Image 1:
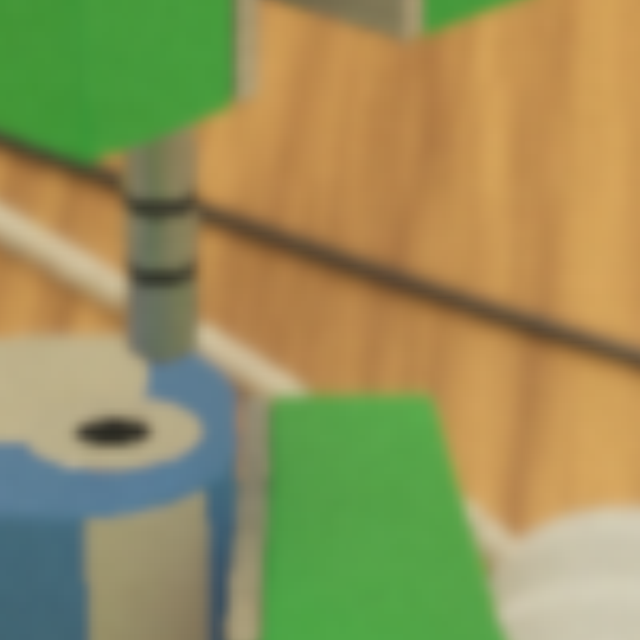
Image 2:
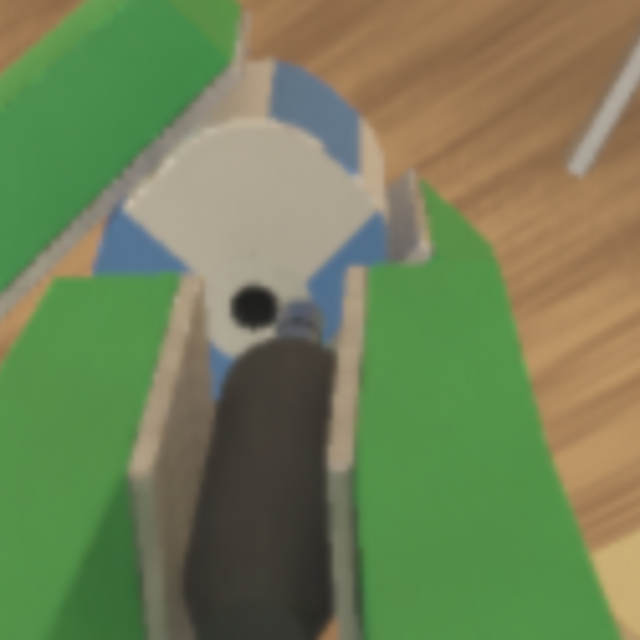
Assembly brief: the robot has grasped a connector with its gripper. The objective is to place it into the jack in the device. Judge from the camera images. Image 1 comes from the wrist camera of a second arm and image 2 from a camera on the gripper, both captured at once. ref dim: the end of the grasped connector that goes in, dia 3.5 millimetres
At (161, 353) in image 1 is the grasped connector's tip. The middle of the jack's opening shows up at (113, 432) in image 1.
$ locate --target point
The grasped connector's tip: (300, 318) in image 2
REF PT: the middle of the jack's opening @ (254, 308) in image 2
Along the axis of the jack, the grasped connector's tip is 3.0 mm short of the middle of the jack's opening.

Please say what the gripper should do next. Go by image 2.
Tilt the connector's tail end 3.1° nearer to the camera, pivoting on its leading end. Shift the connector 3.4 mm to the left and 0.6 mm further from the camera. Then push it straight in.
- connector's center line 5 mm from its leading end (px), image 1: (160, 257)
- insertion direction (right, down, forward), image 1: [0.00, 0.93, 0.37]
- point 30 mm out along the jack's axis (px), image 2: (236, 472)
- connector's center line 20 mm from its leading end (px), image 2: (283, 438)
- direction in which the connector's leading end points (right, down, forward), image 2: [-0.02, -0.34, 0.94]
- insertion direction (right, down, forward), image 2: [-0.06, -0.30, 0.95]
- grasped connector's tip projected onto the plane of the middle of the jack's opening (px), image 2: (301, 304)
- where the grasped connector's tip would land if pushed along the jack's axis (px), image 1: (163, 410)

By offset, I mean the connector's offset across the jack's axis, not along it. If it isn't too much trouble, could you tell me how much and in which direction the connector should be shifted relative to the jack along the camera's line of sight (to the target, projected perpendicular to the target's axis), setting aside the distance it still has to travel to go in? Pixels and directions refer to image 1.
2.5 mm toward the camera

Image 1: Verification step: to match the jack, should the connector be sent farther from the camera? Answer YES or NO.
NO
